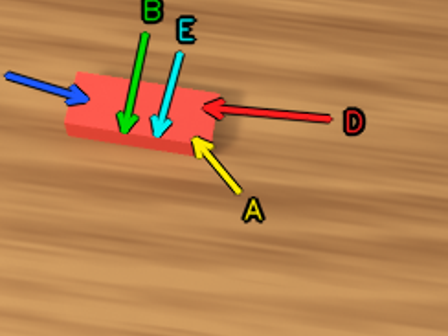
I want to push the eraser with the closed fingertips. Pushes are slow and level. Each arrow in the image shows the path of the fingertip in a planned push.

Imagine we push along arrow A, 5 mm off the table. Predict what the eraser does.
It slides, and turns counterclockwise by about 10° (seen from above).
